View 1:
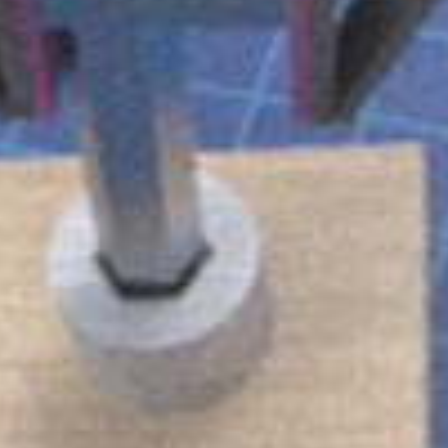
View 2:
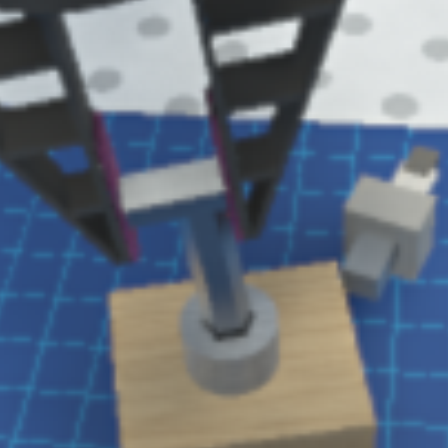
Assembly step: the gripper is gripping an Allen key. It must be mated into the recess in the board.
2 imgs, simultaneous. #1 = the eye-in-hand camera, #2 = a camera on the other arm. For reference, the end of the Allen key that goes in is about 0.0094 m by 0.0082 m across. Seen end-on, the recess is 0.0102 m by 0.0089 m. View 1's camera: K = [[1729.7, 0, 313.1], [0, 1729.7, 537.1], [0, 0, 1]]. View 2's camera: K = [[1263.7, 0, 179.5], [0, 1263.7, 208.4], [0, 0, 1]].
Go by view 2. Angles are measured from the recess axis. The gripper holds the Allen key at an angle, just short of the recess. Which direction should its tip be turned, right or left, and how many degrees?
Left, 5 degrees
